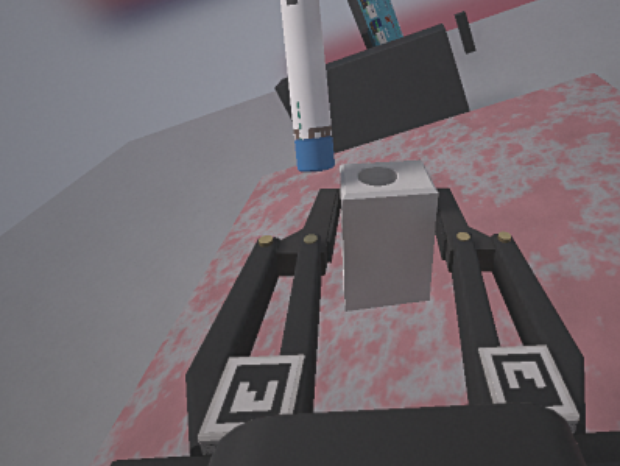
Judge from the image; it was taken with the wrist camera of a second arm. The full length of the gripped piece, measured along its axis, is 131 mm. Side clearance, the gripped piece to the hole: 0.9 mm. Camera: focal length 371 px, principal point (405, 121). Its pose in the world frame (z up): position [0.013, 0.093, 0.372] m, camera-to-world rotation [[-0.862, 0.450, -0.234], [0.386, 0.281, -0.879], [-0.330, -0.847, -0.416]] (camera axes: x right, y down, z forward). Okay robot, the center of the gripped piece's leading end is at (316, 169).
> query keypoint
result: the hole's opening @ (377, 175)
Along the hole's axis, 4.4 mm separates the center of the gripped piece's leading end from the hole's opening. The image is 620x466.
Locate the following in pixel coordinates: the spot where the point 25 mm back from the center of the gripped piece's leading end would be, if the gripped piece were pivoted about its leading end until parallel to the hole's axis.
(313, 110)
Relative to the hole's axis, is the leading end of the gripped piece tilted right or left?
Right
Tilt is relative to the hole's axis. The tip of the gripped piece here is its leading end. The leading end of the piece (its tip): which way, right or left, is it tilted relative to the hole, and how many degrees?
Right, 4°
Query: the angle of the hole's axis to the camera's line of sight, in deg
61
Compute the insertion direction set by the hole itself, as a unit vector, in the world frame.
[0.37, -0.07, -0.93]
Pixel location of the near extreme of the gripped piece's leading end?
(314, 172)
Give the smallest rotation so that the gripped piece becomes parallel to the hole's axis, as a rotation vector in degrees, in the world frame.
[-19, 0, -7]
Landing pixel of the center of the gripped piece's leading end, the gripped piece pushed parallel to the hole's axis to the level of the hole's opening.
(317, 179)
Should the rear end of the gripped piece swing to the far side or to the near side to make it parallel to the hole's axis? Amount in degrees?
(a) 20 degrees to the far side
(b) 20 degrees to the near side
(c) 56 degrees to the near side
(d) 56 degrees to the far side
b
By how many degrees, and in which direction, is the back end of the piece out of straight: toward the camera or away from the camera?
20°, away from the camera
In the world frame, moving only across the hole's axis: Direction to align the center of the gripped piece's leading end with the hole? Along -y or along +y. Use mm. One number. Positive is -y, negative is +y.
-4.7
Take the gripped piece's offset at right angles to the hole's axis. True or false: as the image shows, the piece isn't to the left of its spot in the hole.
False
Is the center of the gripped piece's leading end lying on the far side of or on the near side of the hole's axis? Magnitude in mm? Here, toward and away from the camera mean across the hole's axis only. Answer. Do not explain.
1.3 mm to the near side
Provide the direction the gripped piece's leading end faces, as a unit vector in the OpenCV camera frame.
[0.09, 1.00, 0.04]
